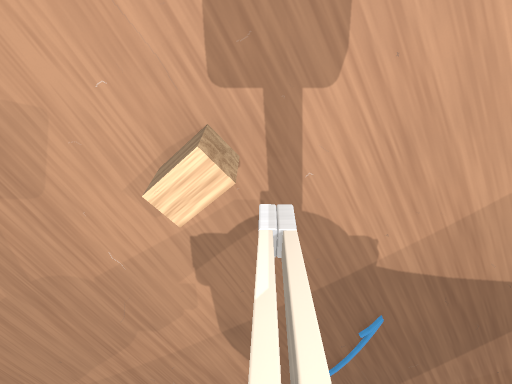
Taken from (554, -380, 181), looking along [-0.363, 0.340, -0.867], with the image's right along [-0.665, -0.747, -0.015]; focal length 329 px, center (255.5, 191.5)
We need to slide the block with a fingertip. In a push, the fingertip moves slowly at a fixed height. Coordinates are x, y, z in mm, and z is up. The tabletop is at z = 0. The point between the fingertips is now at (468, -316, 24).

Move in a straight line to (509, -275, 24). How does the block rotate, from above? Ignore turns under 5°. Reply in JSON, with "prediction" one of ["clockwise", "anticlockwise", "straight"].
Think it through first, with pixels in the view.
The push goes from (275, 217) to (175, 212).
In the view, it goes mostly left.
The center of mass is at (194, 175). Projected to the push's height, it's at (191, 180).
The push's line passes below the center of mass.
Pushing left, below the center of mass, turns it clockwise.
Answer: {"prediction": "clockwise"}

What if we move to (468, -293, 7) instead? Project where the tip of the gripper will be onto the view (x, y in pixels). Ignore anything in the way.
(246, 222)

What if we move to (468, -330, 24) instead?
(295, 204)
